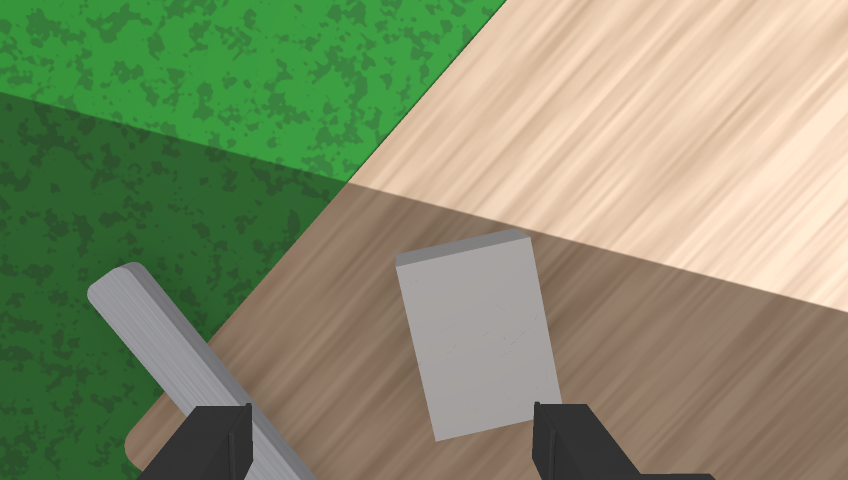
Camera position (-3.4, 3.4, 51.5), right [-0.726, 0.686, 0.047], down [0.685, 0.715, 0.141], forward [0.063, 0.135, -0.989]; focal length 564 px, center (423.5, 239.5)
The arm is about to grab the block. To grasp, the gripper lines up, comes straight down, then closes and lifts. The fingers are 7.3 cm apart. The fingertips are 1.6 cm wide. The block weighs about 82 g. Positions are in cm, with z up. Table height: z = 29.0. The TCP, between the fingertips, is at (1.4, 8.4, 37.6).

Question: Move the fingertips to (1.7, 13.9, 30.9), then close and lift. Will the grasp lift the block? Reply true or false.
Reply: false
